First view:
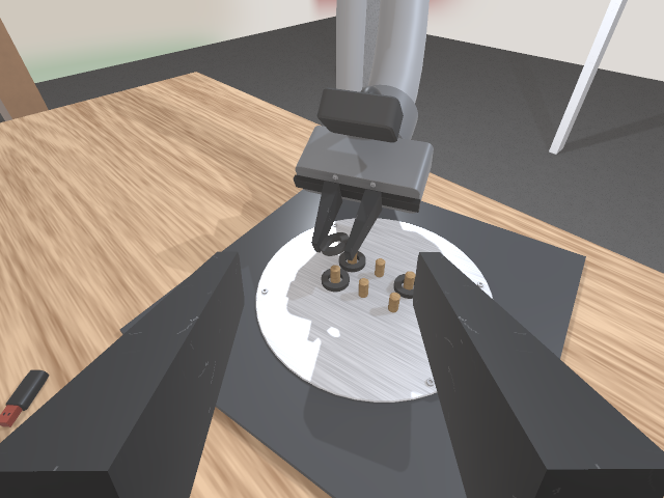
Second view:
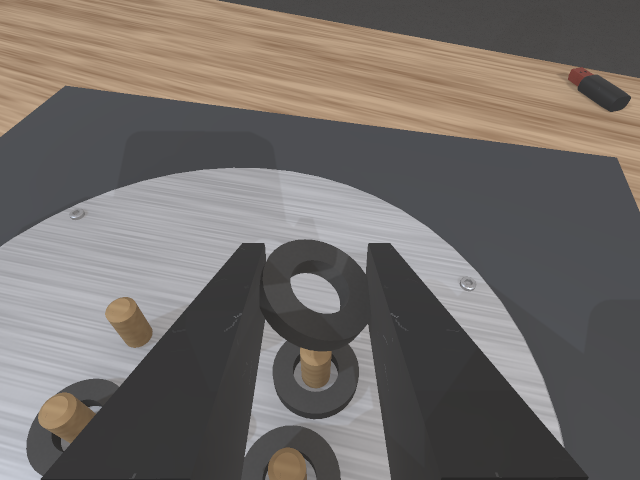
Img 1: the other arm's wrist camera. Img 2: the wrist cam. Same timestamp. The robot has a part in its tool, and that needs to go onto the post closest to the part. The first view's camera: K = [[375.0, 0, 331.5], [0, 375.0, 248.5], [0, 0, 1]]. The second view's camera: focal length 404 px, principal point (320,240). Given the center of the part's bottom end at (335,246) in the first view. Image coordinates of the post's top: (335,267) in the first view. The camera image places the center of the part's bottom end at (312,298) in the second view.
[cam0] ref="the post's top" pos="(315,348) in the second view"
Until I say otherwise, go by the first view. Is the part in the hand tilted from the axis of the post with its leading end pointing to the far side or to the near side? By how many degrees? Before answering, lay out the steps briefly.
Leading end at (335,246)
10 mm back along its center line: (331,237)
If it were straight, that would be at (335,237)
The difference has a component of 0.9 px to the far side
At about 0.79 px/mm, that's 0.9 / 0.79 = 1.1 mm
Its upper end leans asin(1.1 / 10) = 6° that way, so its leading end points to the near side
So: 6° to the near side
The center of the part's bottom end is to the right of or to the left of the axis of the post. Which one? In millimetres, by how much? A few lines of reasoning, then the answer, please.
Leading end at (335,246), post at (335,267)
Gap along the axis ≈ 24.8 mm
Pushed straight on, it lands at (336,267)
Its miss has a component of 0.8 px right
Scale that way ≈ 1.14 px/mm
Offset = 0.8 / 1.14 = 0.7 mm
So: 0.7 mm right
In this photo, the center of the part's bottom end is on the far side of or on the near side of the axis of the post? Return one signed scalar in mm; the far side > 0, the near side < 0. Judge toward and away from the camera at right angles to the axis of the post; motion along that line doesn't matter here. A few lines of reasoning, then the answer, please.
The first view: leading end at (335,246), post at (335,267)
The second view: leading end at (312,298), post at (315,348)
Let g be the gap along the axis, d the offset away from the first view's camera, and s the offset to the right in the first view
s ≈ 0.7 mm
In the first view it looks 17.4 mm out along the axis: 0.71 g + 0.71 d = 17.4
In the second view it looks 10.8 mm out along the axis: 0.44 g - 0.84 d - 0.32 s = 10.8
Solving: g = 24.7 mm, d = -0.2 mm
So: -0.2
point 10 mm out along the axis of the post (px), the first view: (335,259)
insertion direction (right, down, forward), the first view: [0.01, 0.74, 0.67]
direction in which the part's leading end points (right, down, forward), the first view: [0.34, 0.77, 0.54]
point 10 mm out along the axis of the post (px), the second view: (315,330)
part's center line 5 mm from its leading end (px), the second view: (320,286)
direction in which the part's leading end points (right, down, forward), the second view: [-0.36, 0.62, 0.70]
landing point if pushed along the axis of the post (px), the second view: (312,348)
